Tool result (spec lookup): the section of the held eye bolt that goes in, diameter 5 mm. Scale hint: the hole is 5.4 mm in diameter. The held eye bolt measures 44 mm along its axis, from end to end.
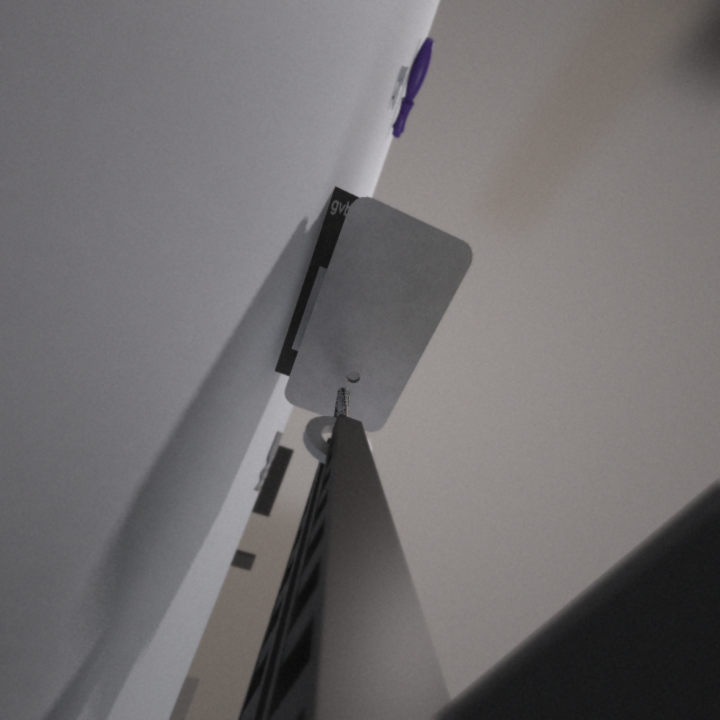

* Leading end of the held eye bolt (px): (343, 392)
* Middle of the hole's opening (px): (353, 377)
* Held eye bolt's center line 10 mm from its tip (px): (342, 403)
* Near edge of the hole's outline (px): (353, 371)
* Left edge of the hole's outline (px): (346, 376)
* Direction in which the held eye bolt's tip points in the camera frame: [-0.01, -0.33, 0.94]
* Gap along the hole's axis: 4.5 mm
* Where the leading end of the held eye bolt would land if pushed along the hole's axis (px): (344, 386)

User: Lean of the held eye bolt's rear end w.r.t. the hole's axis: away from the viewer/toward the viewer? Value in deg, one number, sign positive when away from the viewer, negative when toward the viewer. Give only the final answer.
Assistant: -4

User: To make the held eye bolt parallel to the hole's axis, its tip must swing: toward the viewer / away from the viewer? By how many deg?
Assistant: 4 degrees toward

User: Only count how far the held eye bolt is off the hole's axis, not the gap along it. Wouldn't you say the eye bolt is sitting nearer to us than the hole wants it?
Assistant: No

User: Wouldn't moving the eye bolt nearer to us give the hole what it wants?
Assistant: Yes
